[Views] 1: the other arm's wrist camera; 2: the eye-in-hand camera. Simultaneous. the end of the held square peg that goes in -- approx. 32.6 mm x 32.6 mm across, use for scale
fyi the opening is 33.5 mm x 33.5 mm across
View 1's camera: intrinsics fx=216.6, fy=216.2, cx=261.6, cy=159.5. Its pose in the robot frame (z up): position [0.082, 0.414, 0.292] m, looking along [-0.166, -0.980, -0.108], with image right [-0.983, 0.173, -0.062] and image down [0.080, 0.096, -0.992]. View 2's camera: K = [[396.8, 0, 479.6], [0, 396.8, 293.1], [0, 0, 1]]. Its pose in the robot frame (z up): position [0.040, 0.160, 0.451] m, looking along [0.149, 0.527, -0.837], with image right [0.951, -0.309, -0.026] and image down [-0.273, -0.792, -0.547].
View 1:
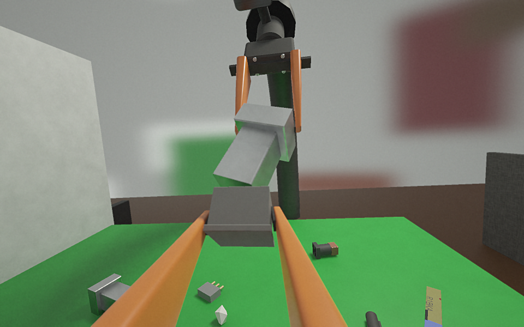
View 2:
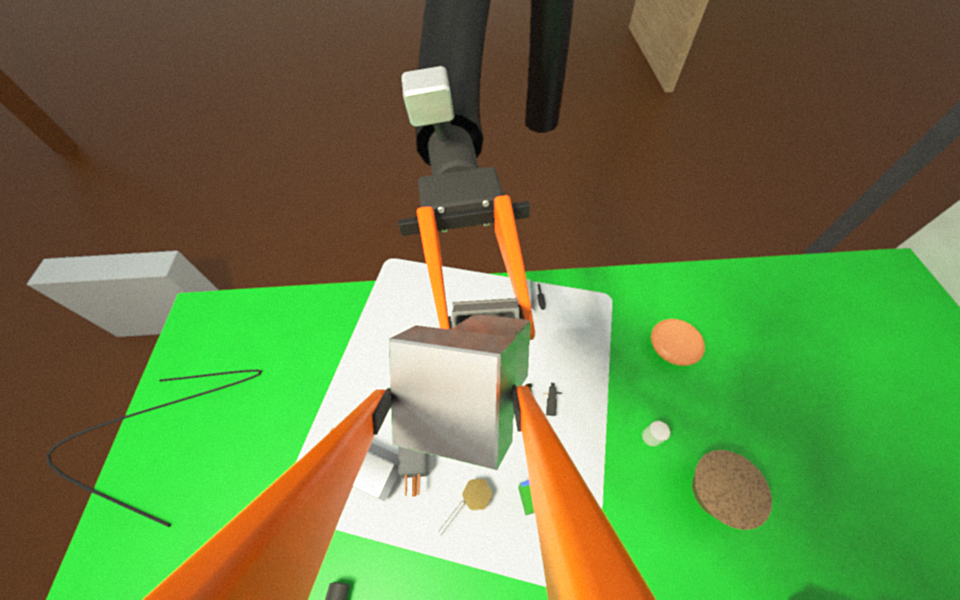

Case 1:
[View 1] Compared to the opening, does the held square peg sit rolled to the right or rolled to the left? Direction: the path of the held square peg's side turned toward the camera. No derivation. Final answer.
left
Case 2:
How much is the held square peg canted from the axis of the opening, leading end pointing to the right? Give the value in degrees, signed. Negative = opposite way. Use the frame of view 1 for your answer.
-20.4
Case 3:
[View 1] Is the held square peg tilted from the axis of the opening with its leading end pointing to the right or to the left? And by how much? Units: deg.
20.4° left
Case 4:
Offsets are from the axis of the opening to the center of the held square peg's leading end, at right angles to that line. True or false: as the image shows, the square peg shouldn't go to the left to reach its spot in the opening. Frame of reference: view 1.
True
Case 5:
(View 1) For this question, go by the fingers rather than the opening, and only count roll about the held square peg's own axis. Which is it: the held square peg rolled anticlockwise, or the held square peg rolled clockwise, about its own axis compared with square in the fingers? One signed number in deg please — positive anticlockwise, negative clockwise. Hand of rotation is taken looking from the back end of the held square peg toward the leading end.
-2.6
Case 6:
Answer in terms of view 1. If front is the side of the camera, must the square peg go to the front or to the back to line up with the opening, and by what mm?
To the front, 2 mm.
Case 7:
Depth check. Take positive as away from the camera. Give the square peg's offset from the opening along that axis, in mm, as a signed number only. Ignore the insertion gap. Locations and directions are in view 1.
+2
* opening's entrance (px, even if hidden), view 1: [245, 197]
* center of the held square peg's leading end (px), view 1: [236, 190]
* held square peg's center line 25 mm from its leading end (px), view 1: [250, 164]
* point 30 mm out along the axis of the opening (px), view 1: [248, 164]
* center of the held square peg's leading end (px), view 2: [500, 345]
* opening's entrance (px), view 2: [487, 342]
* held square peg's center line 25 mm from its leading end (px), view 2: [485, 360]
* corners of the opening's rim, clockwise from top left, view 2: [455, 315], [515, 312], [518, 369], [459, 373]
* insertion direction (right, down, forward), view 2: [0.01, -0.13, 0.99]
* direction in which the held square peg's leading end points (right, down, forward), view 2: [0.35, -0.18, 0.92]
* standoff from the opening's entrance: 7 mm
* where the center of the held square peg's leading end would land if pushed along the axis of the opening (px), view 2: [500, 342]
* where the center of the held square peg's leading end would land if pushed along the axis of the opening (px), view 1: [236, 198]
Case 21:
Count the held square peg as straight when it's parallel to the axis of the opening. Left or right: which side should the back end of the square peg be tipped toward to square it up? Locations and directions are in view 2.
Right
